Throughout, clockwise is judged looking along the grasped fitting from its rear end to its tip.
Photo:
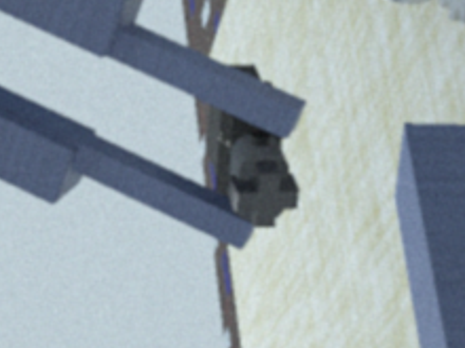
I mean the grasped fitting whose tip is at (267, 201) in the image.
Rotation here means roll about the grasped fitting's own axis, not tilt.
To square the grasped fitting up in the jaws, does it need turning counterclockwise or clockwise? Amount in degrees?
Counterclockwise, 16.1°
